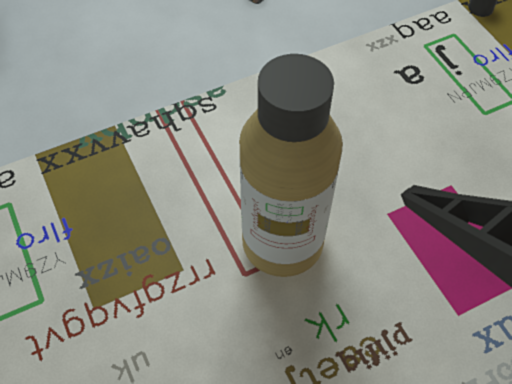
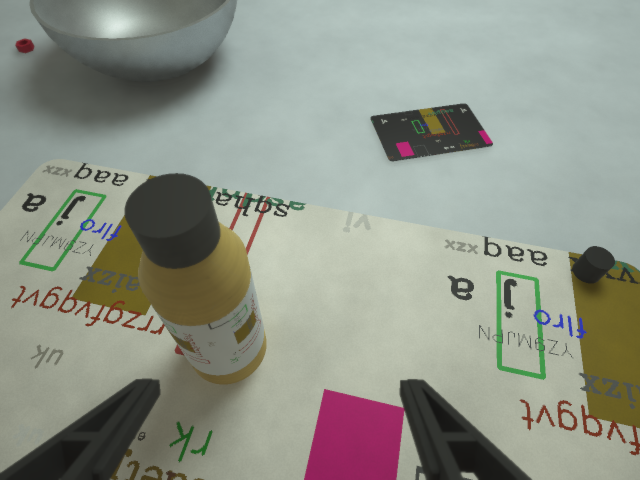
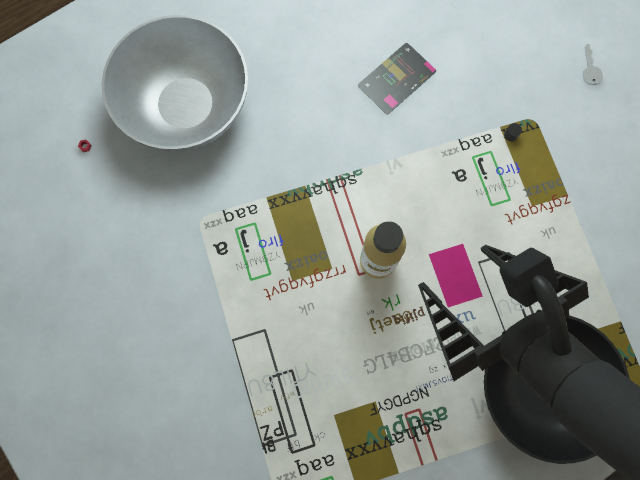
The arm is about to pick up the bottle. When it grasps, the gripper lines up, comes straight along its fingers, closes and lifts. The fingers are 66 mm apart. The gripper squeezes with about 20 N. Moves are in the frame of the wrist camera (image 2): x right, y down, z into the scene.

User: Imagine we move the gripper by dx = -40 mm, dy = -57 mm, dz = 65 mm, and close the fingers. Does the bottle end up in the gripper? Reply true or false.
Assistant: true
